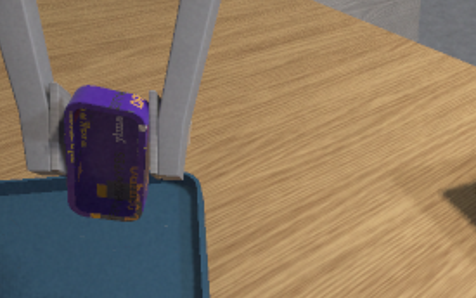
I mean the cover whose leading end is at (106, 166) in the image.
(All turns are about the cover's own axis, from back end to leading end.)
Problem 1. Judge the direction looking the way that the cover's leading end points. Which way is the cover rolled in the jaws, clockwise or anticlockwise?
anticlockwise
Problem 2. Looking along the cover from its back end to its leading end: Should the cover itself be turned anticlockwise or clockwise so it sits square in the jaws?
clockwise
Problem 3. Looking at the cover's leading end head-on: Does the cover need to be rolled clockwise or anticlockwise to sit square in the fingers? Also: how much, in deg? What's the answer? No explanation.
8° anticlockwise
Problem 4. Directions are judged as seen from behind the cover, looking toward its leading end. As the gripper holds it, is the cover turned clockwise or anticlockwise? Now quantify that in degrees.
8° anticlockwise
